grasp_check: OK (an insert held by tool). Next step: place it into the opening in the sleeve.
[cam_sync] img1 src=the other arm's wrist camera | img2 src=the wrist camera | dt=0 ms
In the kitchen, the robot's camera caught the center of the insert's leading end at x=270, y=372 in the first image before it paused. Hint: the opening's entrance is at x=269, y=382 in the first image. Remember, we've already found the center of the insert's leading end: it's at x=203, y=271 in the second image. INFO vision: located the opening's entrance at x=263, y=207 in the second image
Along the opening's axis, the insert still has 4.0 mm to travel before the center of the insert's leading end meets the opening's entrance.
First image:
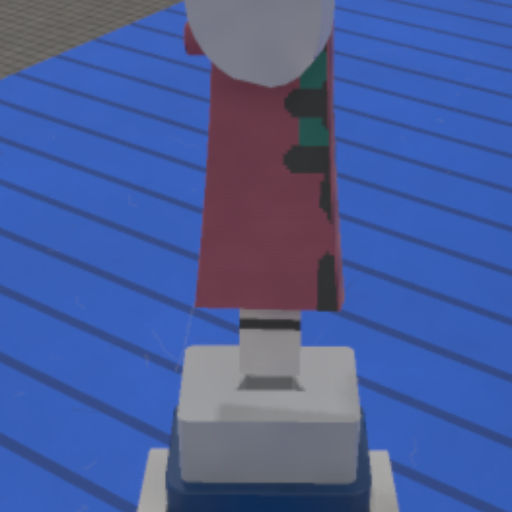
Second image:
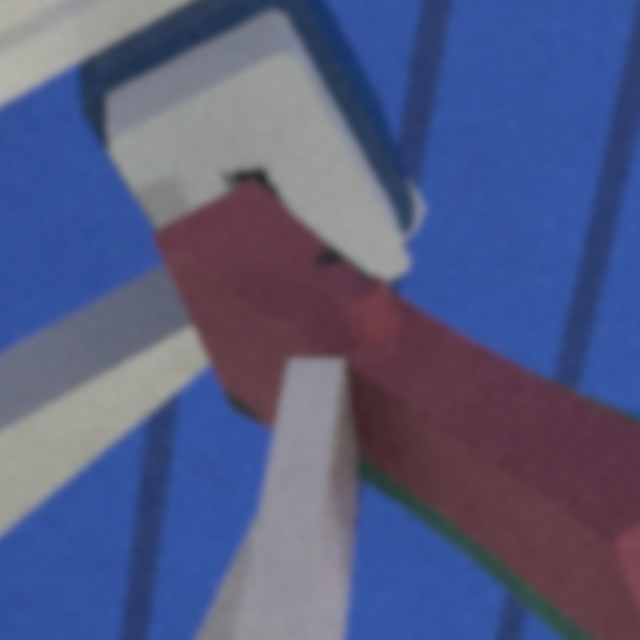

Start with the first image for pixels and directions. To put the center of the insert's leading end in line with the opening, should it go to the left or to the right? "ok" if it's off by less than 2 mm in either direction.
ok
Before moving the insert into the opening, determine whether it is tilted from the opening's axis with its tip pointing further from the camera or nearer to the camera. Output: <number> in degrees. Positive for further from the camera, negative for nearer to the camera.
-21
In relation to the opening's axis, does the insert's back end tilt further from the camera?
Yes
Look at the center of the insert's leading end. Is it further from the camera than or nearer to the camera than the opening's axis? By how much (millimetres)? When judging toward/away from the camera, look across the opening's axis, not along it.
Nearer, 4.4 mm
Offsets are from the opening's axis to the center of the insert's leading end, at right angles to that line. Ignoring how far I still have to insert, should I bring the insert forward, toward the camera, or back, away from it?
I should bring it back.
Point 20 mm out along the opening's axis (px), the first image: x=271, y=176
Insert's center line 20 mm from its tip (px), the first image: x=272, y=130
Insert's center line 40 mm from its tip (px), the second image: x=540, y=495
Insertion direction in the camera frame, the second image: [-0.19, -0.51, 0.84]
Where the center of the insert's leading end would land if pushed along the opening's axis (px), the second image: x=199, y=241
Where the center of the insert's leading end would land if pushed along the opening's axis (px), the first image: x=270, y=409
